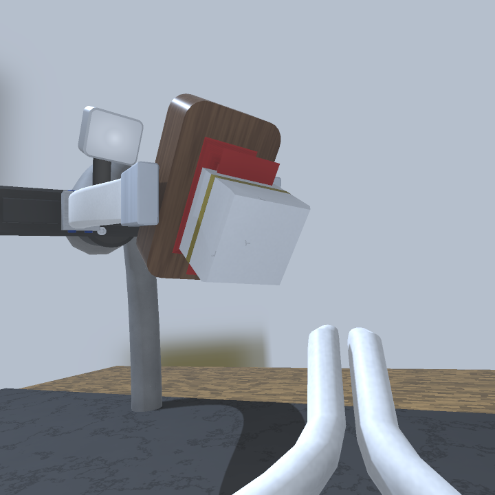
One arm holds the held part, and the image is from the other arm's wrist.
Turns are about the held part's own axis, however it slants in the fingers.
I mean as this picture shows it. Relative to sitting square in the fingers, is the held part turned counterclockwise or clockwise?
clockwise

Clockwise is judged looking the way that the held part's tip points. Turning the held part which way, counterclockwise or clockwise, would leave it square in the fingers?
clockwise

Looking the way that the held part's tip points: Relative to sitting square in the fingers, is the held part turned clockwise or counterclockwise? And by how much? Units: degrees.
counterclockwise, 6.1°
